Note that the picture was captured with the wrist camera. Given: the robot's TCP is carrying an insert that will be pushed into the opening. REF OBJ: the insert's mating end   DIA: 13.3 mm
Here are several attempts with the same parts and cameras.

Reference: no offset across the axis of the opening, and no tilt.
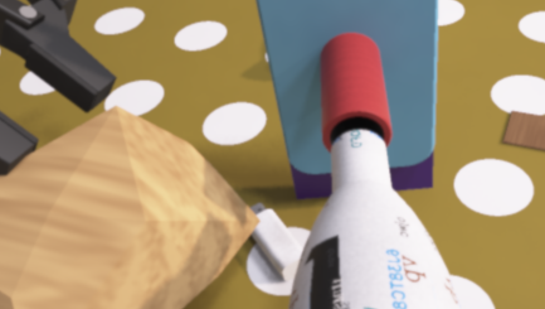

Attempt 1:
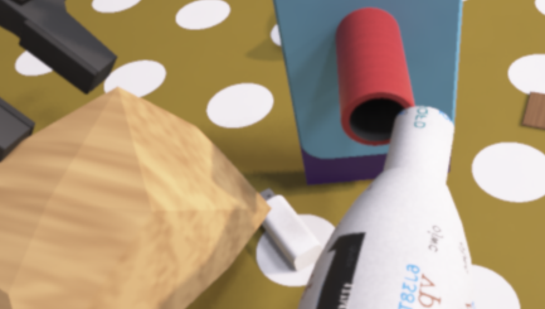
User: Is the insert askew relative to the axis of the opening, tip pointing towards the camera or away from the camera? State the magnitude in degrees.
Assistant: towards, 6 deg
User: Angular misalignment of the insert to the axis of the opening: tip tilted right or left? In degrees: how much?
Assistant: right, 17 deg
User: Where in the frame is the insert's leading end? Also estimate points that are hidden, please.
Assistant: (424, 124)

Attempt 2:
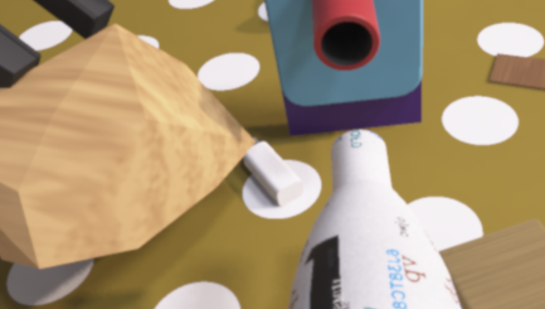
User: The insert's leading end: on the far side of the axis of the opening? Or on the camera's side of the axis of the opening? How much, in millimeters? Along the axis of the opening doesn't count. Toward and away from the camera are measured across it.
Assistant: far side, 13.1 mm
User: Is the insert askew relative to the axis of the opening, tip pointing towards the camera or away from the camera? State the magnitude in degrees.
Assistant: 0 deg
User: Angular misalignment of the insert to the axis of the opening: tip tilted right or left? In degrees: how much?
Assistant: right, 1 deg
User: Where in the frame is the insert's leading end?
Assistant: (358, 149)

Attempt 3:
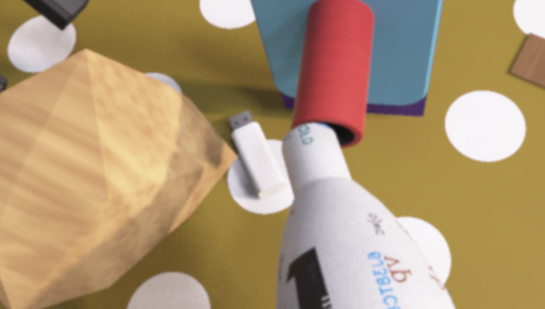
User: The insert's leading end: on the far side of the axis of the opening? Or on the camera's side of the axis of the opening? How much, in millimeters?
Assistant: camera's side, 0.7 mm
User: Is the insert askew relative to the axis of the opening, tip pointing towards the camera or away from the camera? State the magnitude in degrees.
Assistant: away, 21 deg
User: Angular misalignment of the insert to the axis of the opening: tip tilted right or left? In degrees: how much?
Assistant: left, 19 deg
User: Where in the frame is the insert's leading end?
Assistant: (308, 142)

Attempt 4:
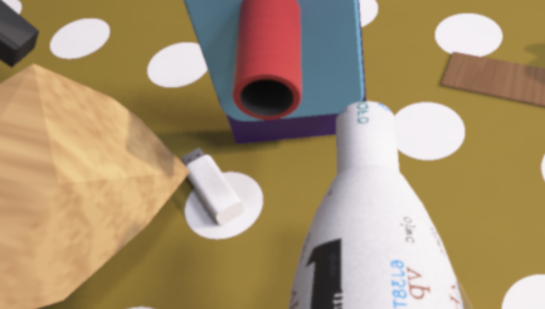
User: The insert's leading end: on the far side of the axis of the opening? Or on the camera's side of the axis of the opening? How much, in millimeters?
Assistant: camera's side, 7.5 mm
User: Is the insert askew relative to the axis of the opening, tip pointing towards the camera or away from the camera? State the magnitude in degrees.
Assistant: towards, 3 deg
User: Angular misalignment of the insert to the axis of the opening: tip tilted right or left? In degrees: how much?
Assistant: right, 2 deg
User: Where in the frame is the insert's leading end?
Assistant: (364, 119)

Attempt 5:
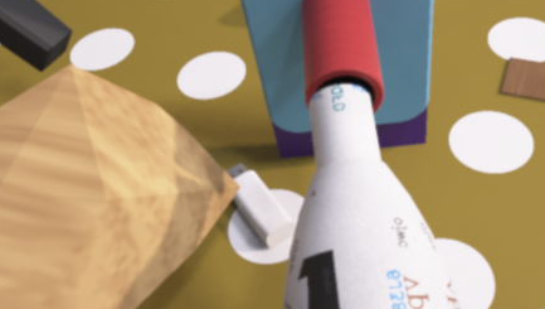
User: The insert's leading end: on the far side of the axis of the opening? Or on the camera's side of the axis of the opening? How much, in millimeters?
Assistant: camera's side, 1.4 mm
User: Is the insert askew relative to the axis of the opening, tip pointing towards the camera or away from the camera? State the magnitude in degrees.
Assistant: towards, 15 deg
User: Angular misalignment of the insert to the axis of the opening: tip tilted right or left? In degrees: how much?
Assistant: left, 3 deg
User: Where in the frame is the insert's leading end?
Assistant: (339, 100)

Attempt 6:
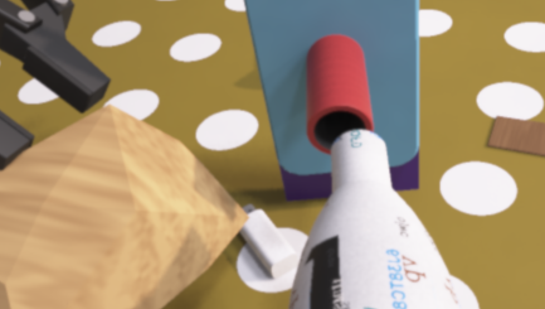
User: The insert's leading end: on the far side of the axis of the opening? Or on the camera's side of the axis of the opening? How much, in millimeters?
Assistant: camera's side, 2.4 mm
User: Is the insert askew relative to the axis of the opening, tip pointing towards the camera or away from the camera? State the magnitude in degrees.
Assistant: towards, 2 deg
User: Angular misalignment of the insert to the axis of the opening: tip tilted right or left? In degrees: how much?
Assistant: 0 deg
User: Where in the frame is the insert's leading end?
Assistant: (358, 149)

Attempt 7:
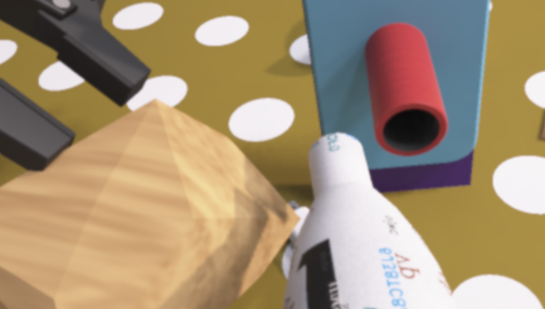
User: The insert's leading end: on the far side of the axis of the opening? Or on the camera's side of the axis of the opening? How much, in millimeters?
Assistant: far side, 3.5 mm
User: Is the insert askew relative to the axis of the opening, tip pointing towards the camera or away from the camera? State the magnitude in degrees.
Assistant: 0 deg
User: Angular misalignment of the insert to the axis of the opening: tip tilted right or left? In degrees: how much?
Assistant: left, 6 deg
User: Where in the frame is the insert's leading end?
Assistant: (335, 153)
